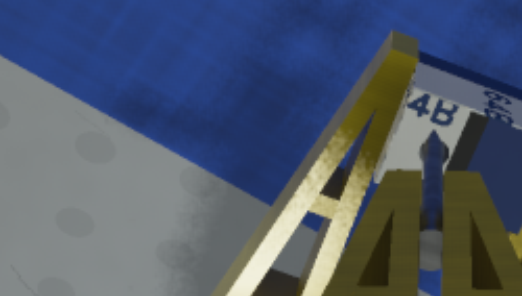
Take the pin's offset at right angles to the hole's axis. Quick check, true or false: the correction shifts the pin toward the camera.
False

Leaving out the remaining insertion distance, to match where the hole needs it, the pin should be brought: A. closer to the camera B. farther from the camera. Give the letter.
B

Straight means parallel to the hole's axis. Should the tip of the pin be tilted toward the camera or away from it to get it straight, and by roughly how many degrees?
Away from the camera, 7.5°

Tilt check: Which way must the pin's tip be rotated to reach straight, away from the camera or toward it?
The tip must be rotated 7.5° away from the camera.

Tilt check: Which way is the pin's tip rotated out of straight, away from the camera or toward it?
The tip is rotated 7.5° toward the camera.
